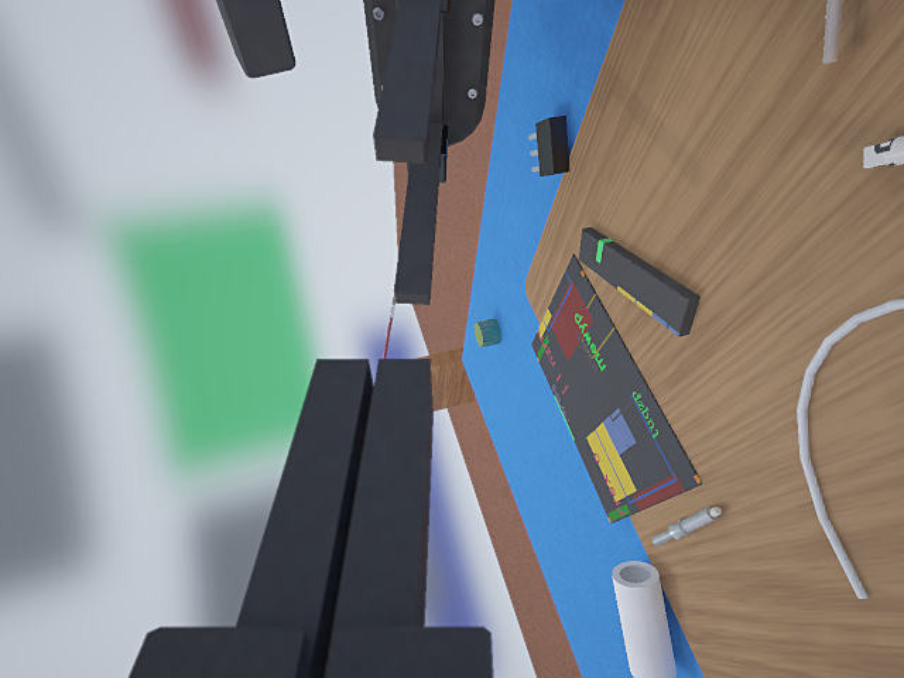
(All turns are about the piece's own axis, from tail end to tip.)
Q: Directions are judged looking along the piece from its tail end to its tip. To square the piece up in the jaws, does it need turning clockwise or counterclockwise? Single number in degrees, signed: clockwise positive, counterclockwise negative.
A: -14.4
